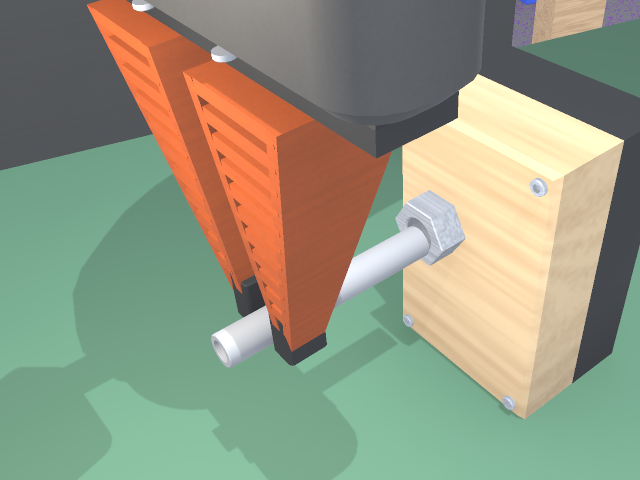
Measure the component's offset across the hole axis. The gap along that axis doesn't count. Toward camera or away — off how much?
1.4 mm toward the camera.
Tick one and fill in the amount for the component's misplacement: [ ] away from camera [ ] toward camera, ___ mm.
Toward camera, 1.4 mm
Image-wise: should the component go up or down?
Up
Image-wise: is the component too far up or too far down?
Too far down
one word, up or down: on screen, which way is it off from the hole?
down
